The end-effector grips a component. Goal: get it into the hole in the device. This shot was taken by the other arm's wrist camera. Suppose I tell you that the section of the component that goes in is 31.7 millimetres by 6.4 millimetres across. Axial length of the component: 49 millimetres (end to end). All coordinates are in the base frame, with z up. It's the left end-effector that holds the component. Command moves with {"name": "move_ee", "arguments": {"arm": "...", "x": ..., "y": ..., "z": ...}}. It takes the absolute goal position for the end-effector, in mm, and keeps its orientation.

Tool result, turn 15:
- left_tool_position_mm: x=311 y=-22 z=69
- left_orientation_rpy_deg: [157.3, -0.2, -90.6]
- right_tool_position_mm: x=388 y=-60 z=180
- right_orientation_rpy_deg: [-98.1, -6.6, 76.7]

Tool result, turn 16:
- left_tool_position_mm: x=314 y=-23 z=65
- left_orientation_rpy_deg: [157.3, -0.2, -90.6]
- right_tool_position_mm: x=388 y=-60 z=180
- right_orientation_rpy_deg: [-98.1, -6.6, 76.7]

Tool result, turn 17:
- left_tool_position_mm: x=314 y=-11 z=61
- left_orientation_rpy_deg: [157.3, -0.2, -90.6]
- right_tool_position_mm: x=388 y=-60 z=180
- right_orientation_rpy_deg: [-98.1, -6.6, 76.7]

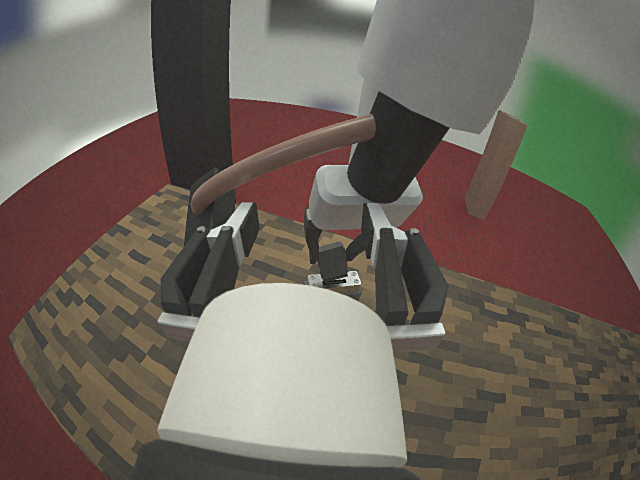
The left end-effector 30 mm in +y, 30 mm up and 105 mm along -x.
{"name": "move_ee", "arguments": {"arm": "left", "x": 209, "y": 19, "z": 91}}
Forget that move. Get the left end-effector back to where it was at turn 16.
{"name": "move_ee", "arguments": {"arm": "left", "x": 314, "y": -23, "z": 65}}
